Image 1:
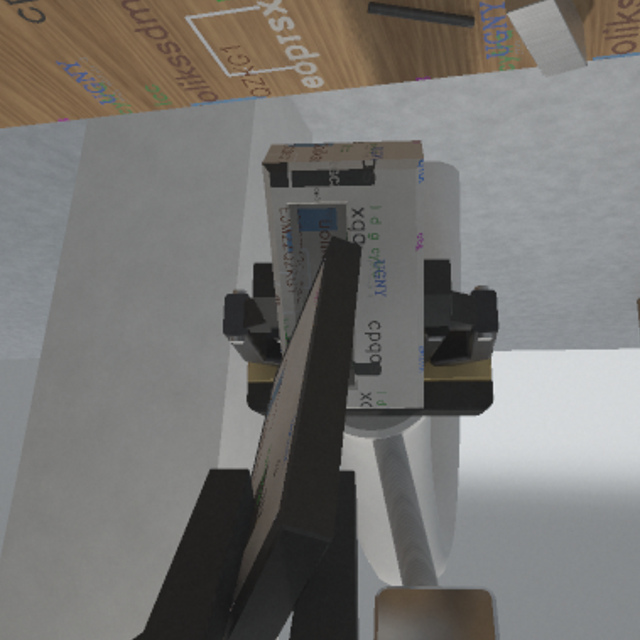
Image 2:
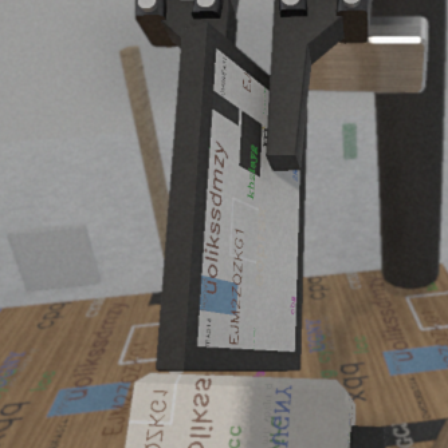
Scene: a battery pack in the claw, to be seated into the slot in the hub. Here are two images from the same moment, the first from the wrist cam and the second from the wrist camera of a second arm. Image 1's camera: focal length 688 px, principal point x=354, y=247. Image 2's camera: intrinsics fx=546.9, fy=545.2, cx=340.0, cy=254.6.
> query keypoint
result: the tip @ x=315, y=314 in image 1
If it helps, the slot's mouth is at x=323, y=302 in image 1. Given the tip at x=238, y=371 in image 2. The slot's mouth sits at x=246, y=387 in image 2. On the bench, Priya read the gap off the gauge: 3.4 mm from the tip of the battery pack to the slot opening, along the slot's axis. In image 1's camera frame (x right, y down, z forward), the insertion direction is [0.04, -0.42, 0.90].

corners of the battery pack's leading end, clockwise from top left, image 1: x=333, y=236, x=359, y=245, x=300, y=382, x=276, y=374
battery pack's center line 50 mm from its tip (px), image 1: x=284, y=483
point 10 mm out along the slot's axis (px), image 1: x=320, y=324
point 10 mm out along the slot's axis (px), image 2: x=250, y=343
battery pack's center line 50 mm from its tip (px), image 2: x=248, y=164
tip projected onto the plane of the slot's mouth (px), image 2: x=237, y=386
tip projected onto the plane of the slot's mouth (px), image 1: x=316, y=307
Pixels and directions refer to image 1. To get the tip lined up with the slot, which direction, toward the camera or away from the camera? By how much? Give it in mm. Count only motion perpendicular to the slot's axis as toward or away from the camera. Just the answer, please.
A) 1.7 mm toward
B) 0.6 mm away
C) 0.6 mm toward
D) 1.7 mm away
A
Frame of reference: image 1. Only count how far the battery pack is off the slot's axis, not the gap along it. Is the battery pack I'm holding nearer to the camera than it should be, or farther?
It's farther than it should be.
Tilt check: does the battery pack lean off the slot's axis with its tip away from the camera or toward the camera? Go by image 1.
toward
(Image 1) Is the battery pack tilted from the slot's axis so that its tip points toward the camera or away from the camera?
toward
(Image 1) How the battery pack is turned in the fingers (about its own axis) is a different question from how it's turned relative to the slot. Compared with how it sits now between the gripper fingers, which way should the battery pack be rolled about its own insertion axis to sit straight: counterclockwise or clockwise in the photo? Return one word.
counterclockwise
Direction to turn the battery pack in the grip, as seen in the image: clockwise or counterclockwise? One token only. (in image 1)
counterclockwise
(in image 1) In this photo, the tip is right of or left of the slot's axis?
left
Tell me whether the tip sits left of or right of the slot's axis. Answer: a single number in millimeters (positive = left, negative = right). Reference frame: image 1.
1.5
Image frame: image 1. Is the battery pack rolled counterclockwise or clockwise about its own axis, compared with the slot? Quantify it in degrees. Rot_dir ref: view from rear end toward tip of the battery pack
clockwise, 23°
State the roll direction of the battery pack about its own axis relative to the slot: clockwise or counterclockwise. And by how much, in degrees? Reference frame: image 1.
clockwise, 23°
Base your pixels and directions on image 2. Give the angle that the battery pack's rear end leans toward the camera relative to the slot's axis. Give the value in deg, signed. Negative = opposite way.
5
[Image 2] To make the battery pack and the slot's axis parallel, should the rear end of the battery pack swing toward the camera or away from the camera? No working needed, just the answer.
away
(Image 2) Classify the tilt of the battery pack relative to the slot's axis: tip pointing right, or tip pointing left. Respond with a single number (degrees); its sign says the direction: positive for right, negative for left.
2
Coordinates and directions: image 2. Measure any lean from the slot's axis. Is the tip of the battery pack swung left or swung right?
It's swung right.
